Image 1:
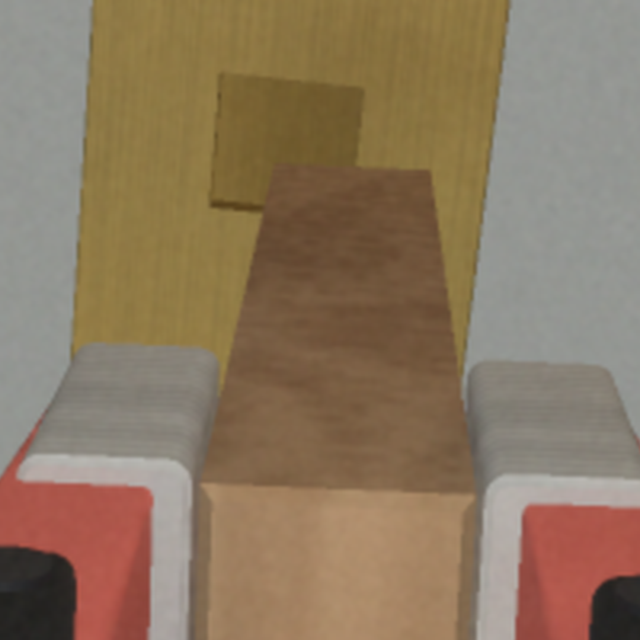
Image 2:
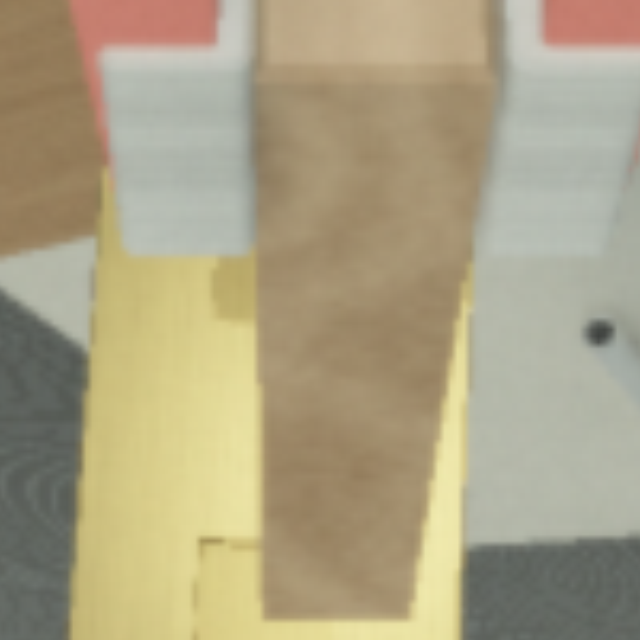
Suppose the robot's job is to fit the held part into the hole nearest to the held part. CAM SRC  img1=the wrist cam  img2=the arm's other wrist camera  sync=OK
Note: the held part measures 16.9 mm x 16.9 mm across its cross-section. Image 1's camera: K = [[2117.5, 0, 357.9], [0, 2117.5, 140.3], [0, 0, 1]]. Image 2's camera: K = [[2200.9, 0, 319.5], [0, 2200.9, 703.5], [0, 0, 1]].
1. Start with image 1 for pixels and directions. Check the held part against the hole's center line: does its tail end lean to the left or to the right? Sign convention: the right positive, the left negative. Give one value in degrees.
1
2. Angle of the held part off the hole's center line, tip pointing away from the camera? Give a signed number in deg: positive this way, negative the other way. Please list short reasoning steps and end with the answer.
If it were straight, the held part would be seen about 21° from end-on
It's seen about 13° from end-on
Its tail end leans 21 - 13 = 8° nearer to the camera, so its tip points further from the camera
Answer: 8
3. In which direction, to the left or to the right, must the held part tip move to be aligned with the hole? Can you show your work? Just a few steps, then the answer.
Tip at (349, 241), hole at (286, 148)
Gap along the axis ≈ 28.0 mm
Pushed straight in, it lands at (361, 158)
Its miss has a component of 75.8 px to the right
Scale that way ≈ 8.21 px/mm
Offset = 75.8 / 8.21 = 9.2 mm
Answer: Left
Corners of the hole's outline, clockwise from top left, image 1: (220, 71), (365, 87), (350, 223), (208, 207)
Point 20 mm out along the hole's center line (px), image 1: (271, 204)
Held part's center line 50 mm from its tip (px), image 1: (343, 374)
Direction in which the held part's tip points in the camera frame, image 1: [0.01, -0.18, 0.98]
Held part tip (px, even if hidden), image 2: (334, 554)
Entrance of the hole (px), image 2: (264, 607)
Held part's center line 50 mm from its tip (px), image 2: (349, 341)
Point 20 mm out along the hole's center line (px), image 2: (257, 567)
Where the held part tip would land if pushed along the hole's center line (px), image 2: (337, 612)
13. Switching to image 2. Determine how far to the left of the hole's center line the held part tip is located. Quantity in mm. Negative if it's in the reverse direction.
-9.2
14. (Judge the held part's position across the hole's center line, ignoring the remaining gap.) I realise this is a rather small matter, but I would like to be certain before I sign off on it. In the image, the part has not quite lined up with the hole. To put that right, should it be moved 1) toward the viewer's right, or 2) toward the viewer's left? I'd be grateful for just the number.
2
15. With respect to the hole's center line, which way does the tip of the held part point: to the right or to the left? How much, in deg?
Left, 2°
